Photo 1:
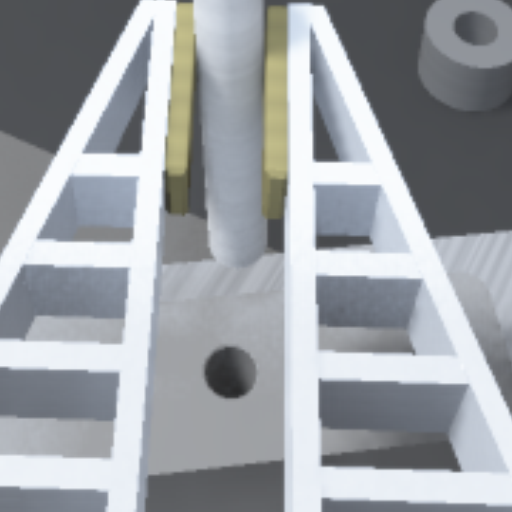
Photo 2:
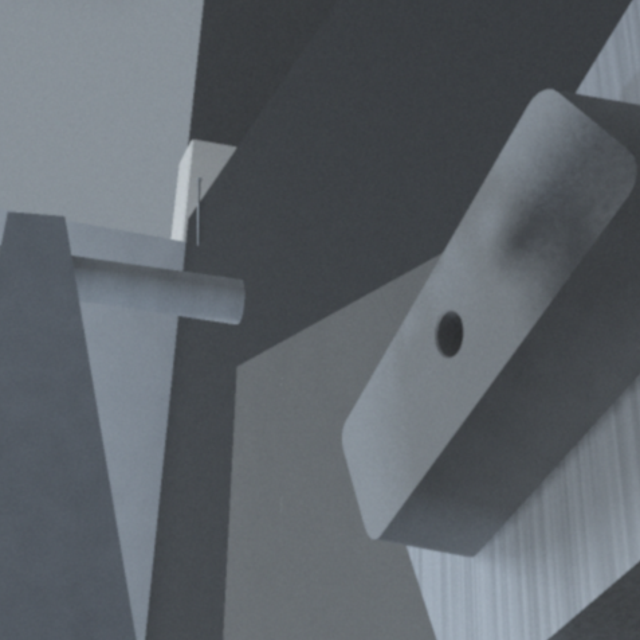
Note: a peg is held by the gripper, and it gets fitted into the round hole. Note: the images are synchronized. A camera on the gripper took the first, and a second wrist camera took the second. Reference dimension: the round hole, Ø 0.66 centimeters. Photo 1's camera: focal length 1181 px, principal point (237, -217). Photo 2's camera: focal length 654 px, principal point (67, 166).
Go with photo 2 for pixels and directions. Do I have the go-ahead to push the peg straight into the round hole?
No. Swing the peg's back end 2° toward the top of the picture and 2° to the near side, pivoting on its tip. Shift the peg 1 mm toward the top of the picture and 1 mm to the far side. Then push it straight in.
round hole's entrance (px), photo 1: (231, 371)
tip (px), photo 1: (238, 241)
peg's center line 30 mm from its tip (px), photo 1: (230, 61)
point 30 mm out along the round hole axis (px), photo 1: (237, 235)
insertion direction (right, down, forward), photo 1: [-0.03, 0.80, 0.60]
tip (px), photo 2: (239, 301)
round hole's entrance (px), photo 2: (448, 333)
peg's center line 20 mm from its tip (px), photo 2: (101, 281)
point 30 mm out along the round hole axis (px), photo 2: (243, 296)
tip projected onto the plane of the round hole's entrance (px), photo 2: (451, 340)
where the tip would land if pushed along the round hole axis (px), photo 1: (231, 380)
